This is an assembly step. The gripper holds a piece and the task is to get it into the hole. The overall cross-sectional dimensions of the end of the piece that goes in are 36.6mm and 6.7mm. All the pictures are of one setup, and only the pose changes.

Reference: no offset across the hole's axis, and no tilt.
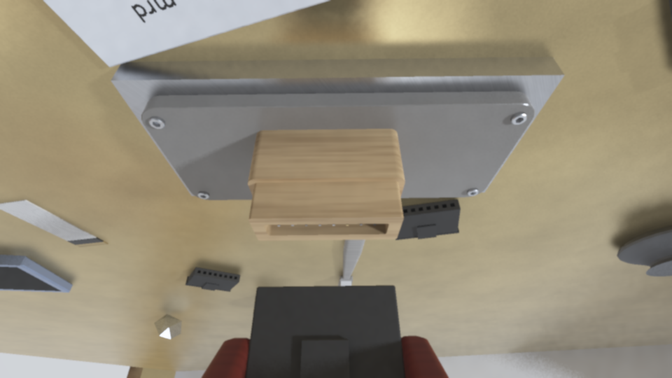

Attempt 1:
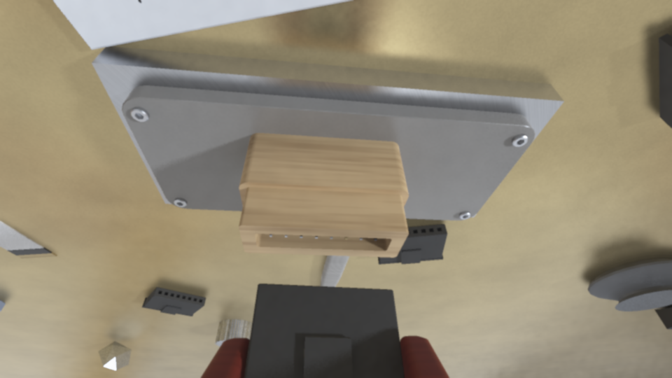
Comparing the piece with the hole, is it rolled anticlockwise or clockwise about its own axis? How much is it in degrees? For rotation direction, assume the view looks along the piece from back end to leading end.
clockwise, 2.8 degrees
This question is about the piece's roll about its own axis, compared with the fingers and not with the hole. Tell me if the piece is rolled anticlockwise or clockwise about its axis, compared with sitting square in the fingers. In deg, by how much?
clockwise, 9.2 degrees
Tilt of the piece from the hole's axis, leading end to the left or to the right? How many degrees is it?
right, 0.1 degrees
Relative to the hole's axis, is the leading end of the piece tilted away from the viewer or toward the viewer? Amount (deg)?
away, 1.0 degrees
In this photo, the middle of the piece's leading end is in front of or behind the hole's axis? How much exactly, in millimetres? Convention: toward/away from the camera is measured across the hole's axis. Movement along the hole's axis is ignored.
behind, 7.9 mm
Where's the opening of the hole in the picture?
[323, 242]

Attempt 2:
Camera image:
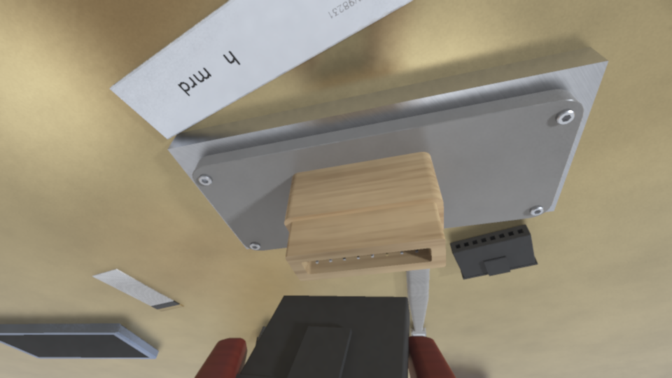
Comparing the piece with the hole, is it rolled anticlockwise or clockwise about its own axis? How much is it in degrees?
clockwise, 0.4 degrees
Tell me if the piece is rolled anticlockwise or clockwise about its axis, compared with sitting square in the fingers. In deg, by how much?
anticlockwise, 9.9 degrees
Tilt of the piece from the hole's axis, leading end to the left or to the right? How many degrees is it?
right, 10.9 degrees
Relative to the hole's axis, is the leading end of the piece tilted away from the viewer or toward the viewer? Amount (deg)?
away, 23.8 degrees
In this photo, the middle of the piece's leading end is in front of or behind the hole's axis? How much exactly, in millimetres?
behind, 8.0 mm
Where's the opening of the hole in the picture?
[365, 261]

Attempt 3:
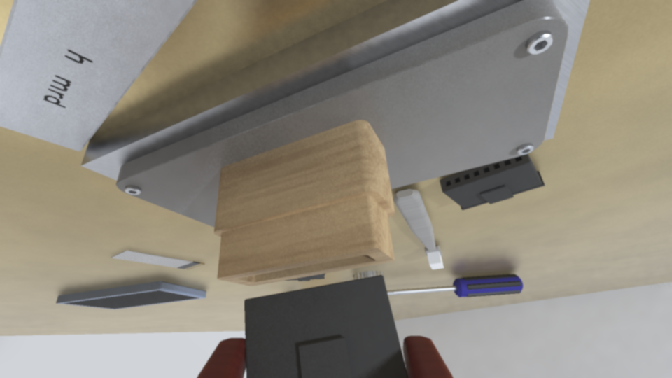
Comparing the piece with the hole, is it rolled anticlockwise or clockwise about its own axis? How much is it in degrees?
clockwise, 24.9 degrees
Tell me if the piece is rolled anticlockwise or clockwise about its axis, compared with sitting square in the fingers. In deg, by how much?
anticlockwise, 0.1 degrees
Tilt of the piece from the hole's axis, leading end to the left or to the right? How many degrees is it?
left, 5.7 degrees
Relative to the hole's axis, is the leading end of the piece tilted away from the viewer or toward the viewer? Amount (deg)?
away, 3.6 degrees
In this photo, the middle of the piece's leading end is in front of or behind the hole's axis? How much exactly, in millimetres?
behind, 6.4 mm
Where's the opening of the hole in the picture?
[303, 270]

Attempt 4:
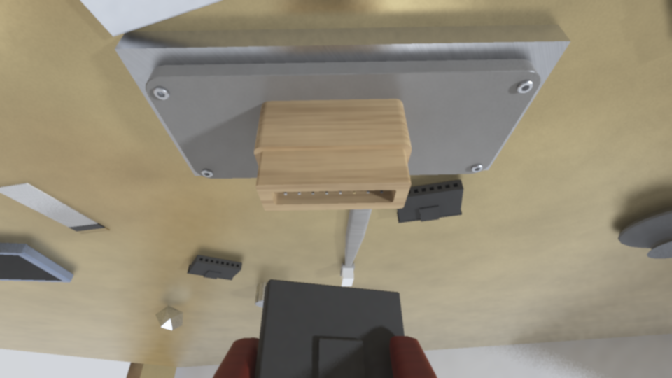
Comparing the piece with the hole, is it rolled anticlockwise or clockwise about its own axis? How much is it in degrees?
clockwise, 19.9 degrees
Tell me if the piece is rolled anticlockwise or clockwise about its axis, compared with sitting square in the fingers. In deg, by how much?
clockwise, 19.9 degrees
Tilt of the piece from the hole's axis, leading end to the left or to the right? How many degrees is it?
right, 0.5 degrees
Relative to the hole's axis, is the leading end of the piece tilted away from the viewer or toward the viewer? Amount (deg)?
away, 0.4 degrees
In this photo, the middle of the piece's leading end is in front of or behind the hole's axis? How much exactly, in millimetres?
behind, 5.5 mm
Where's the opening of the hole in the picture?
[333, 197]
